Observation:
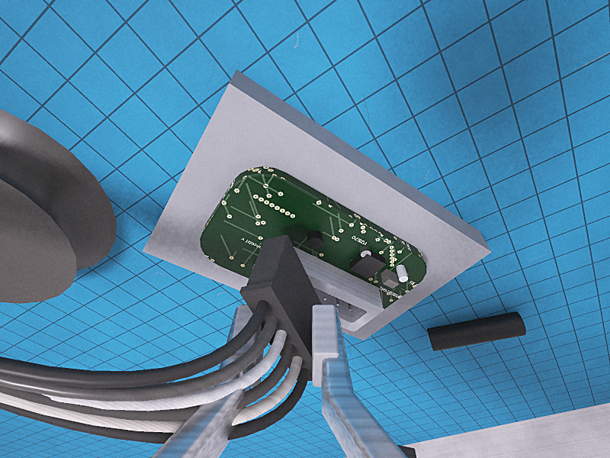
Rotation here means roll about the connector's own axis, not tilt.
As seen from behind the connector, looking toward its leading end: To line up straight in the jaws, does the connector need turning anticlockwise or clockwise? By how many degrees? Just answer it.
21° clockwise
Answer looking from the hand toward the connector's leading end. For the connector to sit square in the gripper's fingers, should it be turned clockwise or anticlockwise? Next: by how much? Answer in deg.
21° clockwise
